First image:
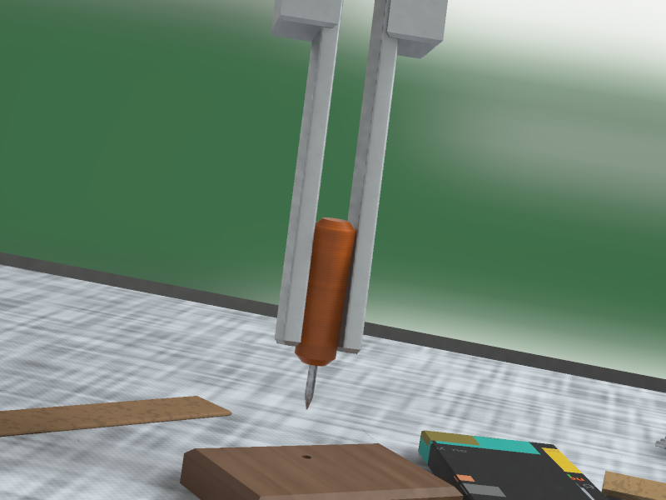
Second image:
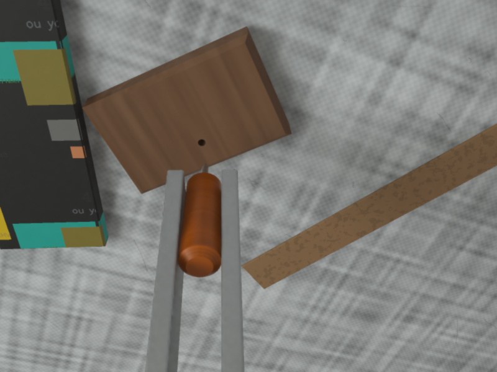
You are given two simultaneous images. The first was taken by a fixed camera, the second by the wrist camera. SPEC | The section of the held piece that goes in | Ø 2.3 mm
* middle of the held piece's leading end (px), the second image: (205, 162)
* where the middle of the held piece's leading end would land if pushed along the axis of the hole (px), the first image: (299, 455)
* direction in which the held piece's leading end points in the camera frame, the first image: [-0.15, 0.98, 0.14]
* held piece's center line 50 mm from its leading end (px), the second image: (199, 266)
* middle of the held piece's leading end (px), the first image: (306, 409)
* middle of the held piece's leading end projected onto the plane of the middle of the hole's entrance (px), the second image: (206, 144)
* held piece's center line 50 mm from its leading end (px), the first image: (335, 220)
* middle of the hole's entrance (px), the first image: (306, 456)
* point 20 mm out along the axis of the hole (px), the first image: (317, 382)
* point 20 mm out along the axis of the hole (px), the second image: (199, 172)
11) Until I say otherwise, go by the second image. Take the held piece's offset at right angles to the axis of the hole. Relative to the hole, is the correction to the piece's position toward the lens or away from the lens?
Toward the lens
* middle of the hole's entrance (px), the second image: (201, 142)
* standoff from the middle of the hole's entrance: 12.4 mm
